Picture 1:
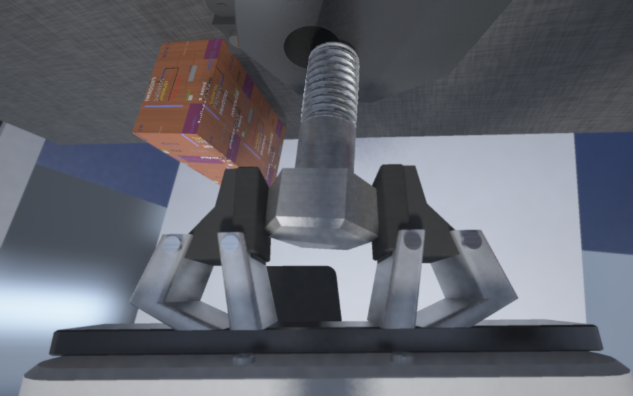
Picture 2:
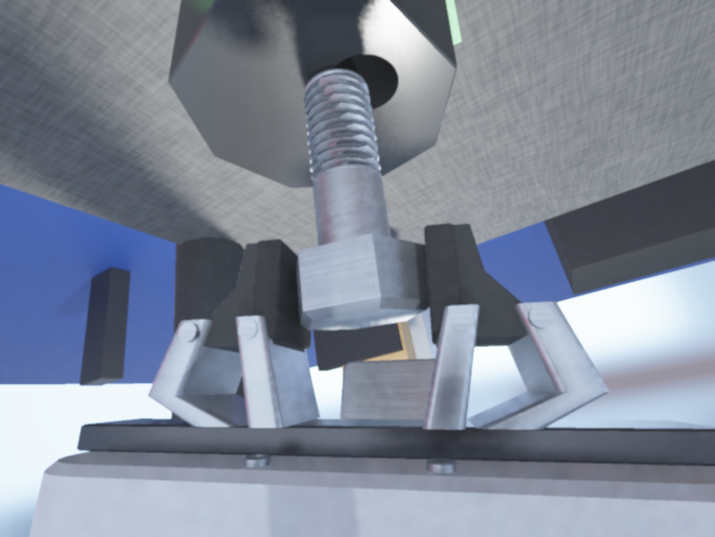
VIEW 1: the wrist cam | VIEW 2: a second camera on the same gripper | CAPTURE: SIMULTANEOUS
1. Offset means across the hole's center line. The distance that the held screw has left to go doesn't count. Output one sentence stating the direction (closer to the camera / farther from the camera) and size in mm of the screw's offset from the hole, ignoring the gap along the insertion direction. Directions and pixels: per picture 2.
The screw is 0.8 mm closer to the camera.
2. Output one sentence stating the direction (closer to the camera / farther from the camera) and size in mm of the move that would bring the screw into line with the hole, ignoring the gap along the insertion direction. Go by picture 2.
Move it 0.8 mm farther from the camera.
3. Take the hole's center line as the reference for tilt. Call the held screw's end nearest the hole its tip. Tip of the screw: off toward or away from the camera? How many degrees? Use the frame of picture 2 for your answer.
Toward, 3°
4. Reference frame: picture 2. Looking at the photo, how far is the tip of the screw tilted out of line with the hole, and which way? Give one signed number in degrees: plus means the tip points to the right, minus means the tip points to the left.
-4°
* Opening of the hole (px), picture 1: [312, 49]
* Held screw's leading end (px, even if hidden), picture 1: [333, 61]
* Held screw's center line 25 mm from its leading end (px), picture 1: [329, 116]
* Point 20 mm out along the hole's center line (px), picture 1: [311, 95]
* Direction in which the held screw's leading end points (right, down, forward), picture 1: [0.09, -0.93, 0.35]
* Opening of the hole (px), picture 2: [363, 85]
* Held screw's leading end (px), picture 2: [335, 92]
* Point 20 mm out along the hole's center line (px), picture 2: [366, 139]
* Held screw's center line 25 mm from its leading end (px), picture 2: [345, 165]
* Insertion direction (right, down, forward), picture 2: [-0.04, -0.94, 0.33]
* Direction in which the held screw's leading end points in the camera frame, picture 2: [-0.12, -0.96, 0.27]
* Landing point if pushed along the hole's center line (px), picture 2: [335, 84]
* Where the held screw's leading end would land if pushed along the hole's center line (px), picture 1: [333, 54]
